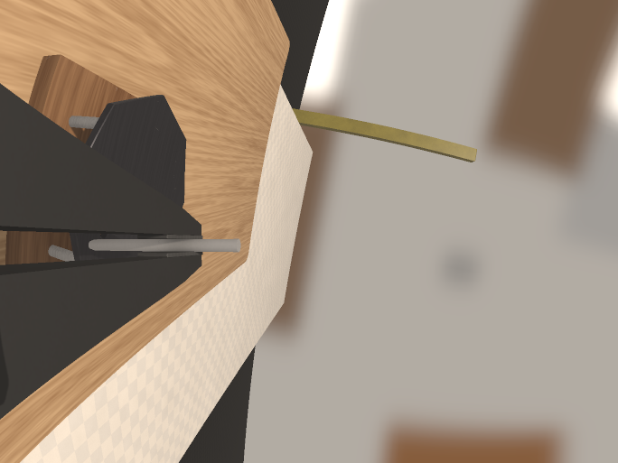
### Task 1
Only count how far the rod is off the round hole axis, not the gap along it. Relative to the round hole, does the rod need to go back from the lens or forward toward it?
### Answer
Back from the lens, 12.3 mm.
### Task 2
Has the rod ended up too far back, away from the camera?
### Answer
No
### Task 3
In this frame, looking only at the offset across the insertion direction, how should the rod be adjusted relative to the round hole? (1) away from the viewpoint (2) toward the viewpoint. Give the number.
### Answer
1
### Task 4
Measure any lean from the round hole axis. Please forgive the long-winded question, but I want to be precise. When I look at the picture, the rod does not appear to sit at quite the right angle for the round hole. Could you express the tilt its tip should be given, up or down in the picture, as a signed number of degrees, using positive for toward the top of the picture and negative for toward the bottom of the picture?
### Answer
+11°
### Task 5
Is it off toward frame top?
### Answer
No
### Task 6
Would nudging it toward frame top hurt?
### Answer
No
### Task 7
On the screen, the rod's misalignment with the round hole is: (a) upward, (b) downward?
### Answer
(b) downward
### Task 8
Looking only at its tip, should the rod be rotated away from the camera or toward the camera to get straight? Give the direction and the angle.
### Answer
Toward the camera, 5°
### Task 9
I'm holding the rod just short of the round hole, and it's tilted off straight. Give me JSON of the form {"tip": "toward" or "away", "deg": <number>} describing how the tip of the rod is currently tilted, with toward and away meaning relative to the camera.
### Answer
{"tip": "away", "deg": 5}
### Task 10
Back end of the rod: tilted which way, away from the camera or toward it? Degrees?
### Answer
Toward the camera, 5°
